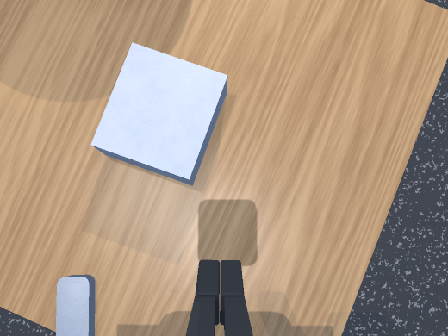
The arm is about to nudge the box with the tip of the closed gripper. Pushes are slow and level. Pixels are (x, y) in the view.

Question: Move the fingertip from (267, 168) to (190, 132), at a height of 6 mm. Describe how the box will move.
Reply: It slides along with almost no turn.
